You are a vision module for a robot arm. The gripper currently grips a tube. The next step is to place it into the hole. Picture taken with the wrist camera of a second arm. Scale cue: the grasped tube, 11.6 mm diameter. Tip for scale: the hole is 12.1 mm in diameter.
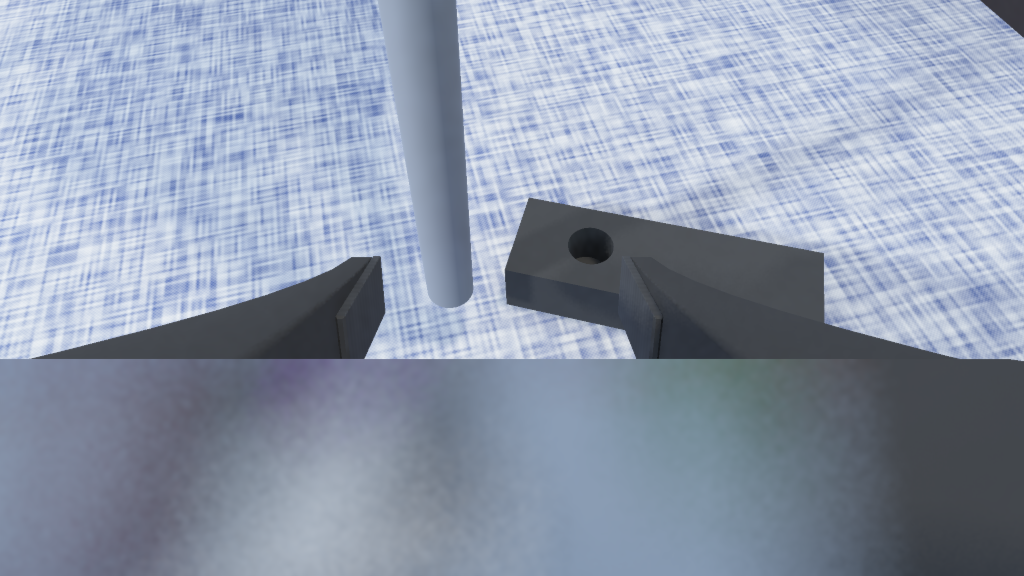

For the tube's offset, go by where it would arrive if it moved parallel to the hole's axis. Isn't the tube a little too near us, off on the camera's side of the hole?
Yes

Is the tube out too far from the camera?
No

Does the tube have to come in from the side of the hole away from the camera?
No

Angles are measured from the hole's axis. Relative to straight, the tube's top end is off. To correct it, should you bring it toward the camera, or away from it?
toward

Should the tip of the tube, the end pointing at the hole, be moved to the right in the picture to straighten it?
Yes

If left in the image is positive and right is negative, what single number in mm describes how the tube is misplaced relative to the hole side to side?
+36.4 mm
